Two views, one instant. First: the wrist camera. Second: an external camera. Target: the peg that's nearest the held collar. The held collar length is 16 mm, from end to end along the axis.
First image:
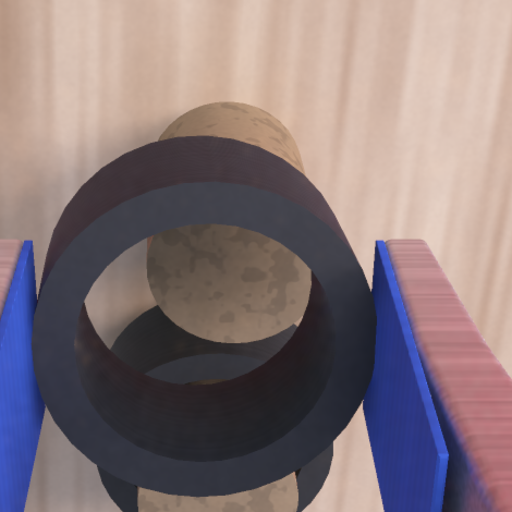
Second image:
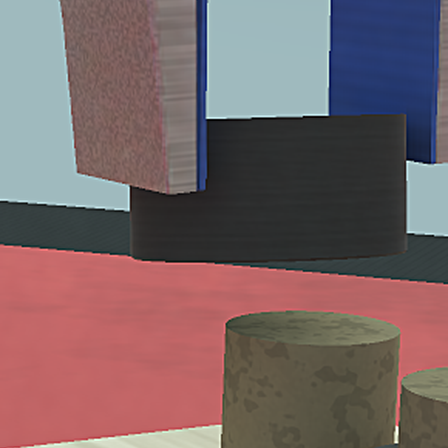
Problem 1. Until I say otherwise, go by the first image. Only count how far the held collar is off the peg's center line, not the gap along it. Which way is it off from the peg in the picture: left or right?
Left
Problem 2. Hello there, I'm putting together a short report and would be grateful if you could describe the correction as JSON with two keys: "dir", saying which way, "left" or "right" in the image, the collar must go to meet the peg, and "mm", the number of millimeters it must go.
{"dir": "right", "mm": 4}
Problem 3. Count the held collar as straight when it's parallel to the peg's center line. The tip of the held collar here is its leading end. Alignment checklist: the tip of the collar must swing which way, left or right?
right
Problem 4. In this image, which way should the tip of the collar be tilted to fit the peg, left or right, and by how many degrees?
Right, 2 degrees
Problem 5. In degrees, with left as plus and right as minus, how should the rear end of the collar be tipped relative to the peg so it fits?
+2°
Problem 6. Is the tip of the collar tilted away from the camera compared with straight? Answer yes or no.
yes
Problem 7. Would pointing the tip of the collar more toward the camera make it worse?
No
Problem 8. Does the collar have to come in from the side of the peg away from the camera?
No
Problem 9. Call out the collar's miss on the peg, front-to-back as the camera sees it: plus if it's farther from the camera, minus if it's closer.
-3 mm
